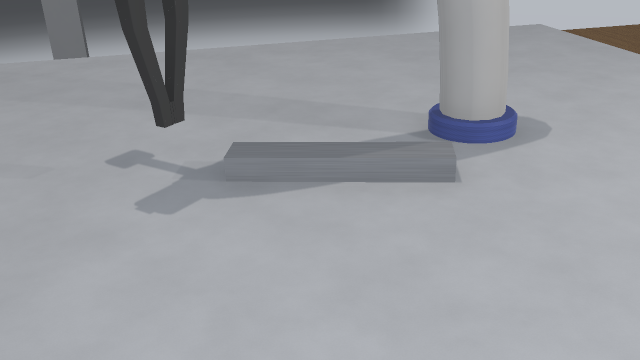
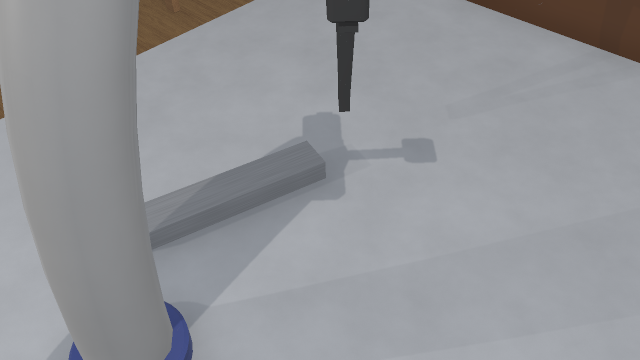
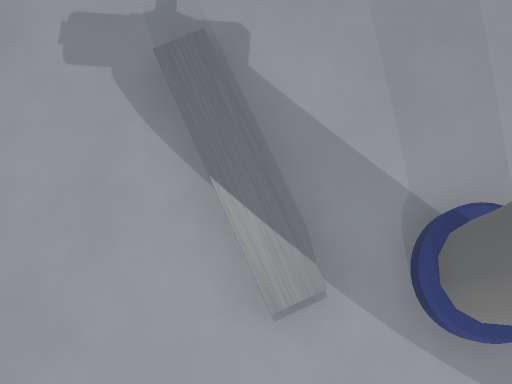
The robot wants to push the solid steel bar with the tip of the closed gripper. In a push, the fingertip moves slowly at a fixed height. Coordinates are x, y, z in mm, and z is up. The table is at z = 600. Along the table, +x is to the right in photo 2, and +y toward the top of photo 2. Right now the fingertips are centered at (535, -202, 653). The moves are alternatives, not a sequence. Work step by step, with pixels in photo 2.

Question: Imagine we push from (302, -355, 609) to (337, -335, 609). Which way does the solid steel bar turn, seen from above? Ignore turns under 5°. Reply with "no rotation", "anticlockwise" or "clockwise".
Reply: Center of mass: (228, 194)
Path: (90, 250) to (134, 233)
Looking along the push, its line passes 1 mm right of the center of mass.
That leaves almost no lever to turn it.
Answer: no rotation

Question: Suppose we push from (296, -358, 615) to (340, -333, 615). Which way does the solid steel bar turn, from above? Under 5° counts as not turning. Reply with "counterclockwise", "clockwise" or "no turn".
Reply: Center of mass: (228, 194)
Path: (81, 249) to (136, 227)
The line of the push goes through the center of mass.
That leaves almost no lever to turn it.
Answer: no turn

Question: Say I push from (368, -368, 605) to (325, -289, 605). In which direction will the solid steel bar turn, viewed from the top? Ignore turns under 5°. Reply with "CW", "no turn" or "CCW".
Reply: Center of mass: (228, 194)
Path: (161, 264) to (134, 201)
Looking along the push, its line passes 83 mm left of the center of mass.
Pushing on the left turns it clockwise.
Answer: CW

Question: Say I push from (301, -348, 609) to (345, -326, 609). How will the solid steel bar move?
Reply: Center of mass: (228, 194)
Path: (91, 245) to (144, 226)
Looking along the push, its line passes 1 mm right of the center of mass.
That leaves almost no lever to turn it.
Answer: It slides along with almost no turn.

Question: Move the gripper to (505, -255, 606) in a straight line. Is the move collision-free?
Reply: Path of the gripper's tip: (343, 104) to (316, 173)
Height above the table: 53 mm to 6 mm
After 51 mm, a finger hits the solid steel bar at (320, 156).
Answer: No.
